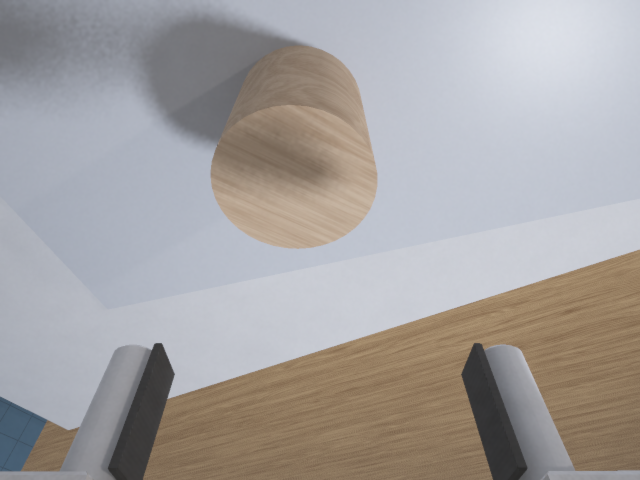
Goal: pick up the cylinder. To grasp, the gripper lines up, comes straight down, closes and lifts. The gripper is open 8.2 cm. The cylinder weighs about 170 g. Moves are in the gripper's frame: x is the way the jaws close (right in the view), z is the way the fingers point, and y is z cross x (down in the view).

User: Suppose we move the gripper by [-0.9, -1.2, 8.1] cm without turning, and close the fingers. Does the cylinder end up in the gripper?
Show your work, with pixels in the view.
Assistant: Open fingertips: [196, 170] and [395, 170]
Their height above the table: 7.1 cm
Way in: clear.
The fingers overlap it by 0.6 cm from their tips.
Width at the pads: 6.6 cm
Once gripped, the pads press on it head-on.
Weight: about 170 g
Center of mass: [298, 142], 0.4 cm horizontally from the middle of where it's gripped
The pads can hold that.
Answer: Yes
